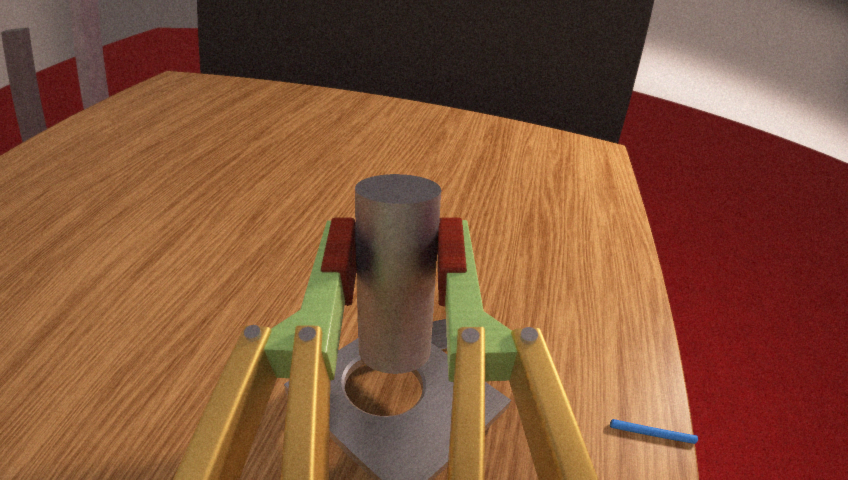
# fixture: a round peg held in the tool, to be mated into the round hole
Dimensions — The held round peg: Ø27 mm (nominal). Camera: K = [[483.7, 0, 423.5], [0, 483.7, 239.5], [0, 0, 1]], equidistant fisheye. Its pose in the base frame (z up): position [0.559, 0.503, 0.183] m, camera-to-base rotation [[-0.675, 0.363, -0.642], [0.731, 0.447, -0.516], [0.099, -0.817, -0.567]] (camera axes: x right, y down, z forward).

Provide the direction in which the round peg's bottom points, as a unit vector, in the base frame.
[0.08, 0.14, -0.99]

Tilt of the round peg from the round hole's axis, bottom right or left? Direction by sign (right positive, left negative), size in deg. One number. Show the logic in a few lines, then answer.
Bottom at x=394, y=350
50 mm back along its center line: x=397, y=228
If it were straight, that would be at x=404, y=241
The difference has a component of 8.5 px left
At about 3.16 px/mm, that's 8.5 / 3.16 = 2.7 mm
Its rear end leans asin(2.7 / 50) = 3° that way, so its bottom points right
So: 3

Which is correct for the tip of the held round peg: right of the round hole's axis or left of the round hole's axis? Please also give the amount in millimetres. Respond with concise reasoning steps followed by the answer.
Bottom at x=394, y=350, round hole at x=383, y=381
Gap along the axis ≈ 22.6 mm
Pushed straight in, it lands at x=391, y=386
Its miss has a component of 8.0 px right
Scale that way ≈ 2.44 px/mm
Offset = 8.0 / 2.44 = 3.3 mm
So: Right, 3.3 mm

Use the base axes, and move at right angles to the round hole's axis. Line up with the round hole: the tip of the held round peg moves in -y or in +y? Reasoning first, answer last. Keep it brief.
Move right ≈ -3.3 mm, along [-0.67, 0.74, 0.00]
Move away from the camera ≈ 2.0 mm, along [-0.74, -0.67, 0.00]
y: -3.3 × 0.74 + 2.0 × -0.67 = -3.8 mm
So: -y

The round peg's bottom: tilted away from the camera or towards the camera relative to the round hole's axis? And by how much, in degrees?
Towards, 9°

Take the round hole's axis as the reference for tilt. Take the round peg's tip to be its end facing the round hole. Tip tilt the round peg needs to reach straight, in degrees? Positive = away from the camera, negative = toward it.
+9°

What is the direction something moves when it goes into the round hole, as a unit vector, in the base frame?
[0.00, 0.00, -1.00]

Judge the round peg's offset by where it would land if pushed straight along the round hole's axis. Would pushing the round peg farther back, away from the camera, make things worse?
No
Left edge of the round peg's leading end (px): x=359, y=348
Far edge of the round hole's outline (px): x=386, y=352
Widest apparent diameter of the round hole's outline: 79 px
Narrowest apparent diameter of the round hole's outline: 61 px
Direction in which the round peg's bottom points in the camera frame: [-0.05, 0.90, 0.44]
